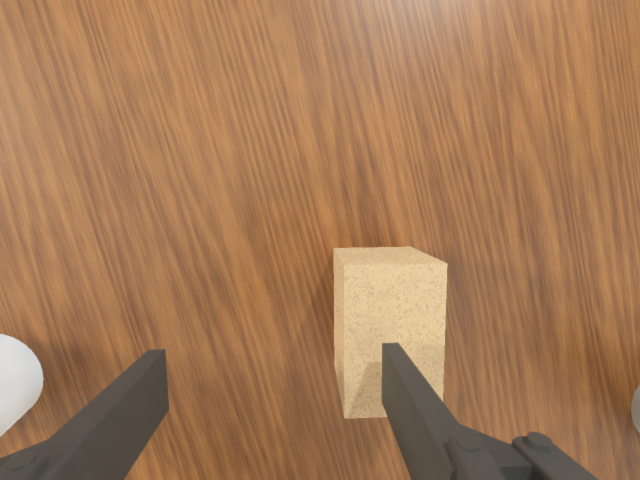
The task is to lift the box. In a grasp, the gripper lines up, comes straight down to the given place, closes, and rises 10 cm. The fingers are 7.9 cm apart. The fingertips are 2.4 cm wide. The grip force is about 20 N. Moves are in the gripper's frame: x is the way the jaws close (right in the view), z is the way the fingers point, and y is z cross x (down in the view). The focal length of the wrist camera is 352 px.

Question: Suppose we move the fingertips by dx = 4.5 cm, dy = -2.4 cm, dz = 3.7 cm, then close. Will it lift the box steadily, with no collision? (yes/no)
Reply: yes

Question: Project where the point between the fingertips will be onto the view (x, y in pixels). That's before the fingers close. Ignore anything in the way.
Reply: [377, 286]
